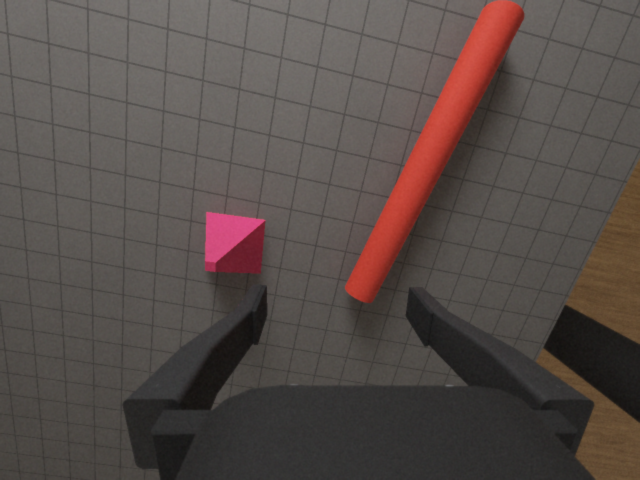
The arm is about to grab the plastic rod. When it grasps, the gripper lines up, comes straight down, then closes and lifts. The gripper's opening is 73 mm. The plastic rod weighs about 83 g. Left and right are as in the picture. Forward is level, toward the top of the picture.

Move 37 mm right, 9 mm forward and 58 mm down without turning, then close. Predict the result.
It slips out of the fingers as they lift.

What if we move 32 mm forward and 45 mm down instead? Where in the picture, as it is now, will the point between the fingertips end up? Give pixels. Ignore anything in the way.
(332, 224)

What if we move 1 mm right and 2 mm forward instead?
(339, 296)

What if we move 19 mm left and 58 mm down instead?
(304, 262)

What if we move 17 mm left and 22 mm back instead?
(306, 337)
